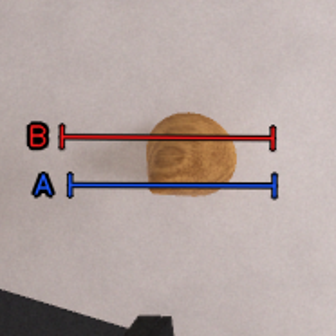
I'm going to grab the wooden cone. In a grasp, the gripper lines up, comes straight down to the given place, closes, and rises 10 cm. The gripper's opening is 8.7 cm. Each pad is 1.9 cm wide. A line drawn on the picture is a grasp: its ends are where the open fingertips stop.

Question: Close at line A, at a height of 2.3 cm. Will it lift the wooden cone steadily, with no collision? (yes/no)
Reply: yes
